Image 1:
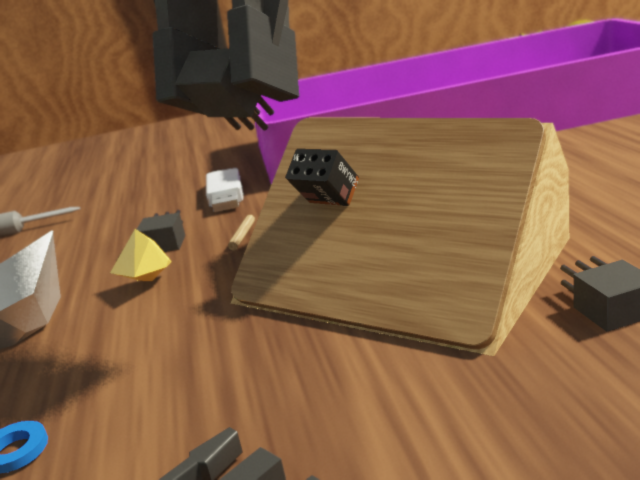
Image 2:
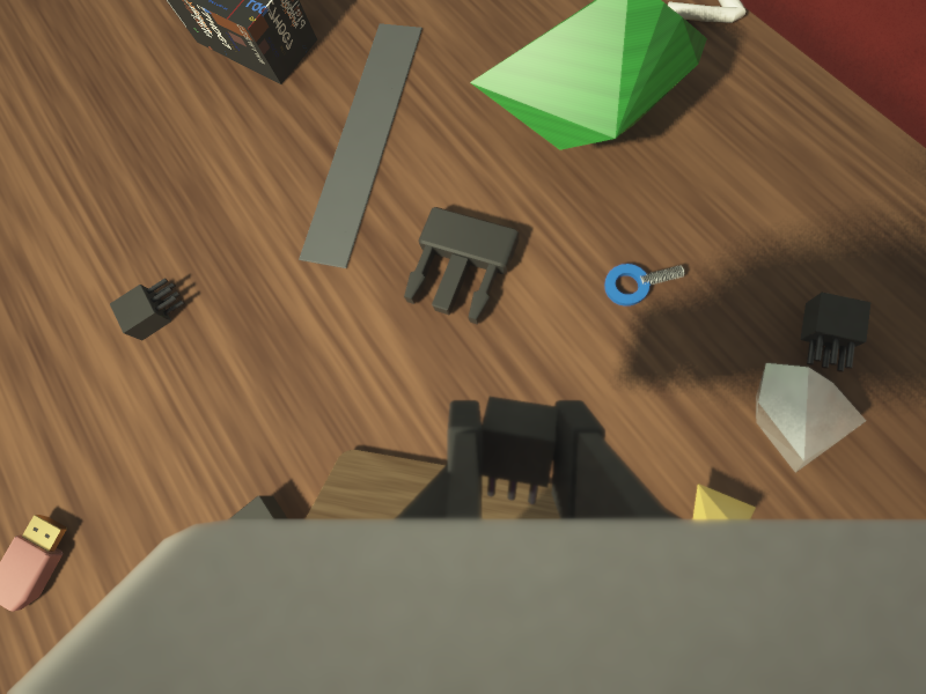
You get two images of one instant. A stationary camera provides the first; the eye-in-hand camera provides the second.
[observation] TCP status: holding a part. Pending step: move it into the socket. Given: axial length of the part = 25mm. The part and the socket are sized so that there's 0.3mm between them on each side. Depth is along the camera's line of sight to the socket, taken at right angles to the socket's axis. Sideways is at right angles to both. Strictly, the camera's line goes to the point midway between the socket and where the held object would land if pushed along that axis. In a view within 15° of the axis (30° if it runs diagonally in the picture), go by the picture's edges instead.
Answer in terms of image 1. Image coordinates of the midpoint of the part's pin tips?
x=254, y=120
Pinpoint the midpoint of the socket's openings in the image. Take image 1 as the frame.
x=311, y=164
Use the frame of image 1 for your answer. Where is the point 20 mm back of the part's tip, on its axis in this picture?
x=214, y=77
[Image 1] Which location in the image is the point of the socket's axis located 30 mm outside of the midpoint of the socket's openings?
x=262, y=109
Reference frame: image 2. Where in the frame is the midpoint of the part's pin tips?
x=512, y=488
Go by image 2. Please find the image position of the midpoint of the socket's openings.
x=495, y=561
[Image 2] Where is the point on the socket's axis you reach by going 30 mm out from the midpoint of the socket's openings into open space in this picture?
x=501, y=492
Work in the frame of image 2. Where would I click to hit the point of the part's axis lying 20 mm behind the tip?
x=519, y=432
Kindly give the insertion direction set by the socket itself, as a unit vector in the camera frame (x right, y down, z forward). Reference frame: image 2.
[-0.01, 0.81, 0.59]
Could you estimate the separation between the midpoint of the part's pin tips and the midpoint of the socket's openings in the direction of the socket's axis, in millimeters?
28.7 mm
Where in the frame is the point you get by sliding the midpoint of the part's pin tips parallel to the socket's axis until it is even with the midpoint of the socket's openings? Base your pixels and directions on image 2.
x=505, y=554
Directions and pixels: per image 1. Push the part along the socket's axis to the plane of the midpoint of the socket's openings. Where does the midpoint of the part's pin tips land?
x=302, y=171
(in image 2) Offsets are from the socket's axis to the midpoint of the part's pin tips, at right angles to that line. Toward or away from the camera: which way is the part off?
Away from the camera
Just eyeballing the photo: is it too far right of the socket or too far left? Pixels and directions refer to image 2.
It's too far right.
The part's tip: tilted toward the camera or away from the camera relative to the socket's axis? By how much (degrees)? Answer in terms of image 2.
0 deg
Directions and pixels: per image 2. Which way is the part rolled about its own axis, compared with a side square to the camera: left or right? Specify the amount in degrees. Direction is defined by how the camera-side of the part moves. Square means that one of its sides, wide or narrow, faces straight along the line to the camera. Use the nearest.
left, 2 deg
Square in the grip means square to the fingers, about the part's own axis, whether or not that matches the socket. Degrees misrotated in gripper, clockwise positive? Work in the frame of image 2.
+12°
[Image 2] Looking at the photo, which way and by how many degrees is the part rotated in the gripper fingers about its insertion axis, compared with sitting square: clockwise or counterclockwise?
clockwise, 12°
